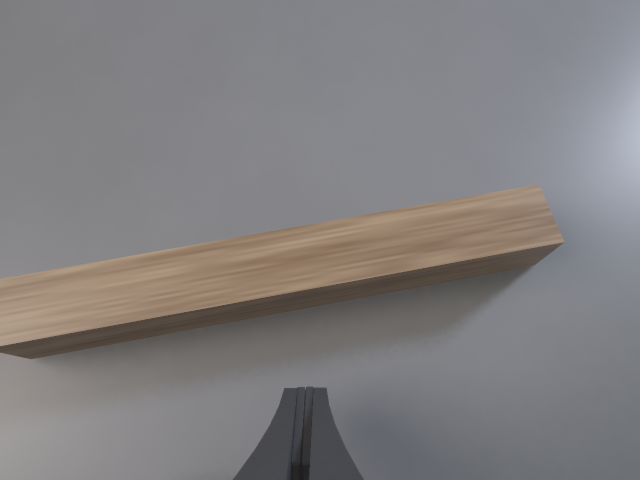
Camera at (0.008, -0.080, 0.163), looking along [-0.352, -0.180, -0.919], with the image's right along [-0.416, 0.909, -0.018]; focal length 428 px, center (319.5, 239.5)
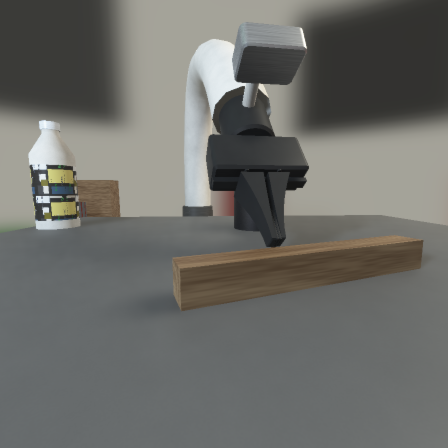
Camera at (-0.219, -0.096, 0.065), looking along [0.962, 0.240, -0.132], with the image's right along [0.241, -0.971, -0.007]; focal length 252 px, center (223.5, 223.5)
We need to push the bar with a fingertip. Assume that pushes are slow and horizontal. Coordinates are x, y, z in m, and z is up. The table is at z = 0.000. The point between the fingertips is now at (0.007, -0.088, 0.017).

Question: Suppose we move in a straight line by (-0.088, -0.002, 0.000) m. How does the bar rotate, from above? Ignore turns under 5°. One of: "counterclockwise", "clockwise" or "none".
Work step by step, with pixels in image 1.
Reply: The push goes from (306, 408) to (398, 185).
In image 1, it goes mostly up.
The center of mass is at (283, 272). Projected to the push's height, it's at (282, 267).
The push's line passes right of the center of mass.
Pushing up, right of the center of mass, turns it counterclockwise.
Answer: counterclockwise

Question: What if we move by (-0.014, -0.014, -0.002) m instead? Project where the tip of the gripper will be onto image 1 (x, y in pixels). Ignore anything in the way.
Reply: (286, 349)
